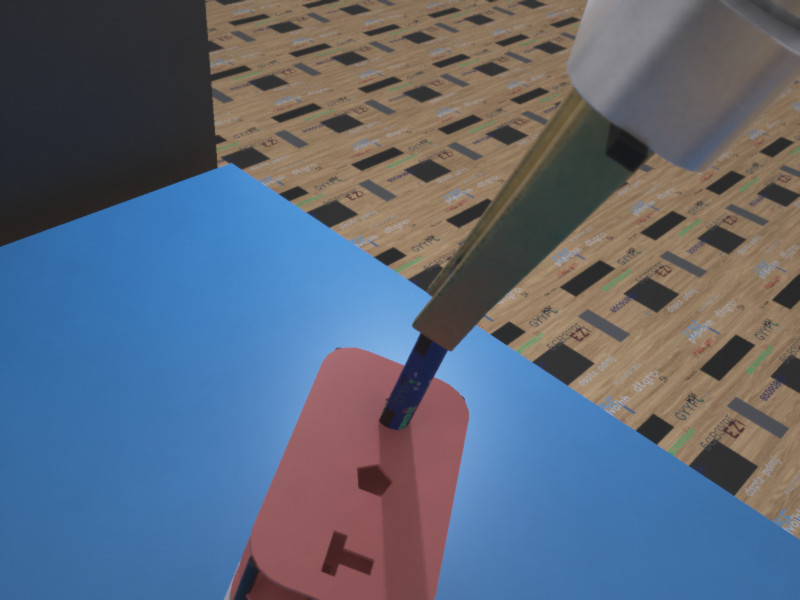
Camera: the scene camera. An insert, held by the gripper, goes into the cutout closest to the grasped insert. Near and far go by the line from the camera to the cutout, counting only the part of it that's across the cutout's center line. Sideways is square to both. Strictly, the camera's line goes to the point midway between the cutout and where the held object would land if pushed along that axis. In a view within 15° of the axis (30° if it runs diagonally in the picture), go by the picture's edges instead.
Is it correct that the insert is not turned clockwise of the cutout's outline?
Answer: No
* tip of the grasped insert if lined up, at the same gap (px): [393, 413]
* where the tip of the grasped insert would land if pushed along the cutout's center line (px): [392, 415]
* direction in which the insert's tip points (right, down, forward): [-0.31, 0.71, 0.63]
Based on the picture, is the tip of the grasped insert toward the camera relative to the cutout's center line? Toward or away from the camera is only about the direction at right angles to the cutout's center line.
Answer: yes
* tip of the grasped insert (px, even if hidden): [392, 415]
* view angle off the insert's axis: 43°
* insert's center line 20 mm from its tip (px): [407, 385]
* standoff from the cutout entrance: 0 mm
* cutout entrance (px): [393, 413]
